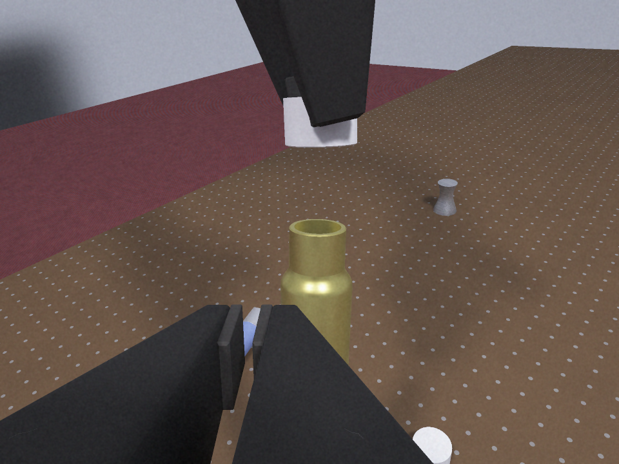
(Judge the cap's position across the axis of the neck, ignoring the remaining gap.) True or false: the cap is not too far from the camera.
False

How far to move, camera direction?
5.2 mm toward the camera.

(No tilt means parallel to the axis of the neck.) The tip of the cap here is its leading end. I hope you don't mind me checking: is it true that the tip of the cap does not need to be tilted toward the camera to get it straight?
Yes

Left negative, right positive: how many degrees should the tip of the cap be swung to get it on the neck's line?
-3°

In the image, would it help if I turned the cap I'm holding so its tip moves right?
No
